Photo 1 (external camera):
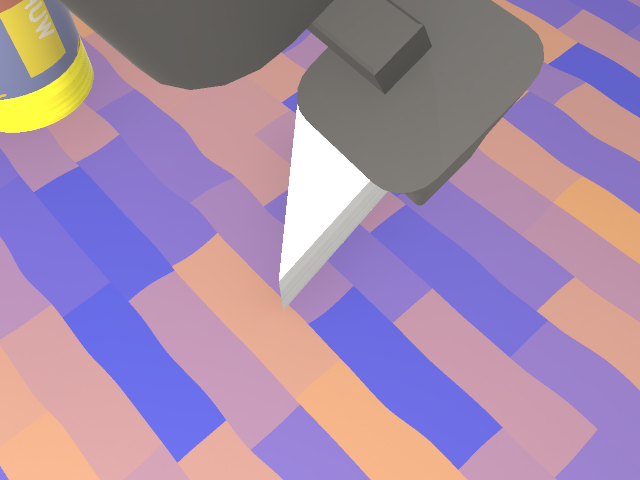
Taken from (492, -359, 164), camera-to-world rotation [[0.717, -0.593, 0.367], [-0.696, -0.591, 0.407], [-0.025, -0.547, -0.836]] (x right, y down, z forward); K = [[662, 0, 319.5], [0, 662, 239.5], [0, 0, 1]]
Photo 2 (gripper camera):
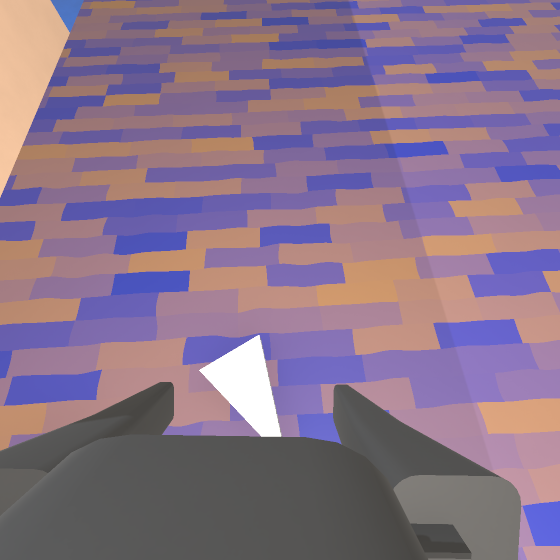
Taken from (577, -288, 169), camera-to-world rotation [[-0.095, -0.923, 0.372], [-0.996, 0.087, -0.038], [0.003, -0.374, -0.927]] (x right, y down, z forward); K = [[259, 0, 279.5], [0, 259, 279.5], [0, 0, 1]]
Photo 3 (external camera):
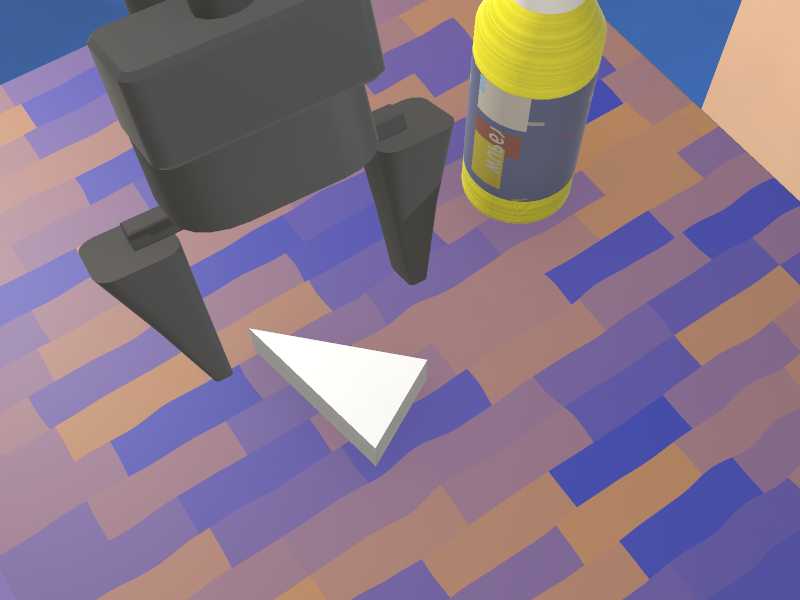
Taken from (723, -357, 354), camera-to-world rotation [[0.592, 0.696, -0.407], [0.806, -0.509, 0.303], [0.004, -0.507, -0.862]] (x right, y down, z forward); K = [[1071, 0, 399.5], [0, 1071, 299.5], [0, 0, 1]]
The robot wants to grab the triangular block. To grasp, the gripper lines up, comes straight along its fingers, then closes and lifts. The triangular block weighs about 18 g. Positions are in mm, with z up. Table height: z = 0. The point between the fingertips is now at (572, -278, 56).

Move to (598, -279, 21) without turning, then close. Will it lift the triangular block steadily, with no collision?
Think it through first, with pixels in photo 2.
Open fingertips: (202, 344) and (314, 345)
Their height above the table: 21 mm
Way in: clear.
Between the pads: nothing. They close 1 mm short of it.
Answer: No.
